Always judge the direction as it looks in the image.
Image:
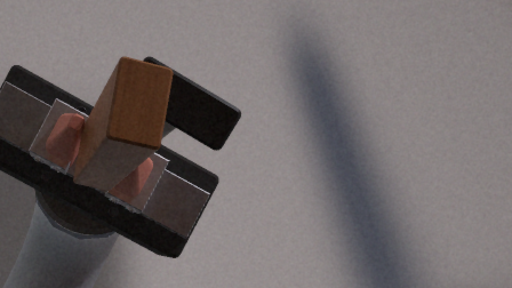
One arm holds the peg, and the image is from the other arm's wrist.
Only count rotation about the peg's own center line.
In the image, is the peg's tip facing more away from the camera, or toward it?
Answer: toward

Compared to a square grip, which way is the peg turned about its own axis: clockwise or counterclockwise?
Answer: counterclockwise
